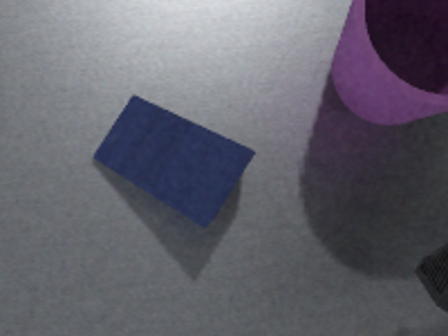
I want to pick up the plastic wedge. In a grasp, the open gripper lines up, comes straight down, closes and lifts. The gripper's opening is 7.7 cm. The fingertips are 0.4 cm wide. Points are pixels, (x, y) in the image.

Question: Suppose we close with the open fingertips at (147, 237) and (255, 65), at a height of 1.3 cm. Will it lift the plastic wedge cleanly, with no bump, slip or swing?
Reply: Yes
